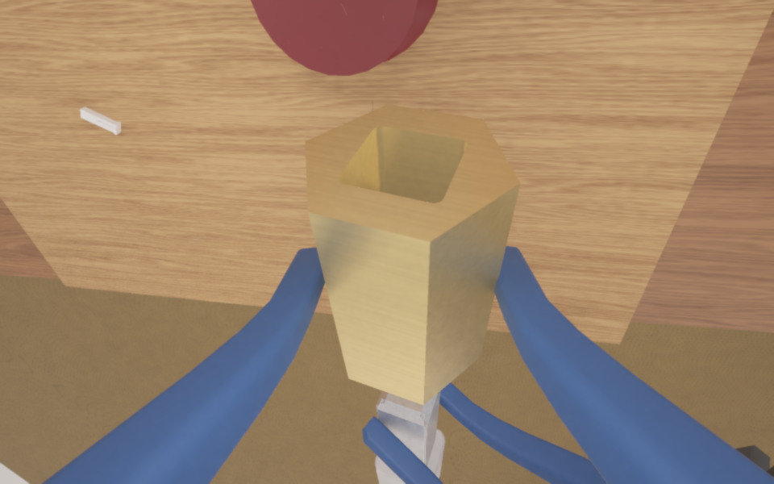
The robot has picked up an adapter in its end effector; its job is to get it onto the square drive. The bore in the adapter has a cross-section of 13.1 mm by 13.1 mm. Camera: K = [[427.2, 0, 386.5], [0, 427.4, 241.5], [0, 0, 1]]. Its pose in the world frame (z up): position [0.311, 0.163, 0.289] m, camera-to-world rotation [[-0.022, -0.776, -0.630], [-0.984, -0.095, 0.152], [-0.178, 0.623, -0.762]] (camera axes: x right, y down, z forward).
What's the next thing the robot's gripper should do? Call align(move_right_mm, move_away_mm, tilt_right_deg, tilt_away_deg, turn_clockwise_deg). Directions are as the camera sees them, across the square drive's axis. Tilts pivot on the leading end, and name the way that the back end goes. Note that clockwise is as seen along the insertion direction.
align(0.1, -0.1, 0, 0, 0)
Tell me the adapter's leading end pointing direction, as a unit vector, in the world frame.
[-0.99, 0.00, -0.14]
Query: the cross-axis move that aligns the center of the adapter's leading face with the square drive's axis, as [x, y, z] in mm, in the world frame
[0.0, -0.1, 0.1]
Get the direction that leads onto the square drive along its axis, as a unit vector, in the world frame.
[-0.99, 0.00, -0.14]
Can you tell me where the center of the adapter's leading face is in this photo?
(408, 334)
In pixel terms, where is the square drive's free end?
(409, 388)
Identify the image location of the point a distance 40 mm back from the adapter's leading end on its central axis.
(405, 168)
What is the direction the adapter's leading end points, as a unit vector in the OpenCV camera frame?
[0.05, 0.68, 0.73]
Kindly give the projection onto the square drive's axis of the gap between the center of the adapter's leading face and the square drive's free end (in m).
0.0240 m
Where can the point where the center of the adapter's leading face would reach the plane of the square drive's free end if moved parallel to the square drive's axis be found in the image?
(409, 388)
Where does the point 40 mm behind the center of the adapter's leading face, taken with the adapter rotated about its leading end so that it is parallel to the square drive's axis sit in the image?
(405, 168)
